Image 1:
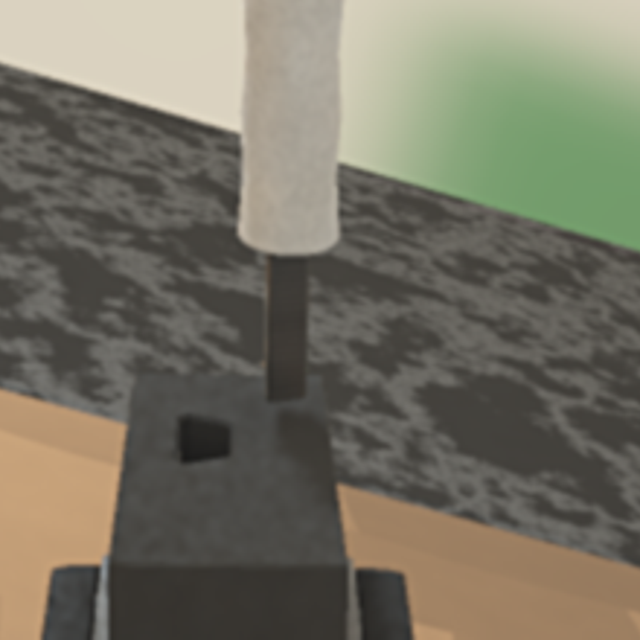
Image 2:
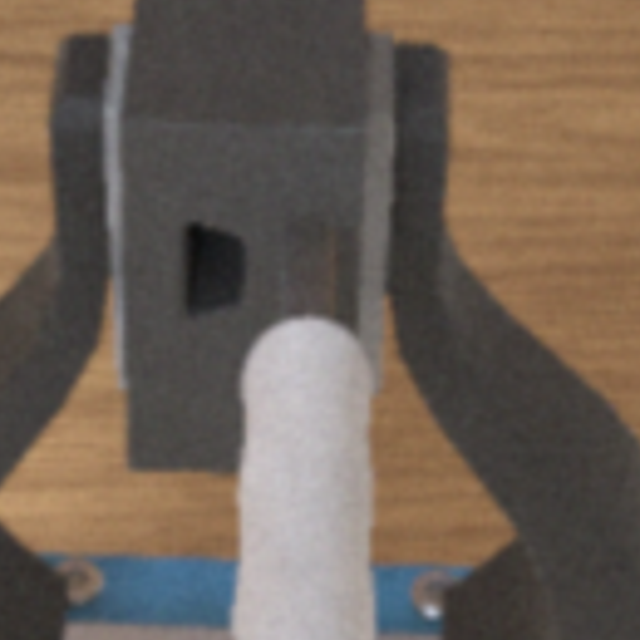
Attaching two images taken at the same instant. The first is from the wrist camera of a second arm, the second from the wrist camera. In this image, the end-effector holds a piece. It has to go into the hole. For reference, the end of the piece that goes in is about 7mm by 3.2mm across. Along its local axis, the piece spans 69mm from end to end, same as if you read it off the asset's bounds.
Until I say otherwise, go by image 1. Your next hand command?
Move the piece 6.1 mm to the left and 3.9 mm nearer to the camera. Then guide it straight in.
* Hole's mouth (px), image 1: (204, 438)
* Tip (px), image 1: (285, 385)
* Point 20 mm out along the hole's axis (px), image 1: (205, 183)
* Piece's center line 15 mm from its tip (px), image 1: (289, 199)
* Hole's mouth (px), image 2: (214, 272)
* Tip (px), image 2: (309, 254)
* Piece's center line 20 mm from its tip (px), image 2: (306, 472)
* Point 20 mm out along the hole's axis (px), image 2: (197, 486)
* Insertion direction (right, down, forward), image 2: [0.03, -0.55, 0.83]
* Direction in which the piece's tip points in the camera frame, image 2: [0.02, -0.55, 0.83]
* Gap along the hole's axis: 2.6 mm
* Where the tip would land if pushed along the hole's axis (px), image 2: (310, 228)
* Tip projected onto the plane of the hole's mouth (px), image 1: (284, 416)
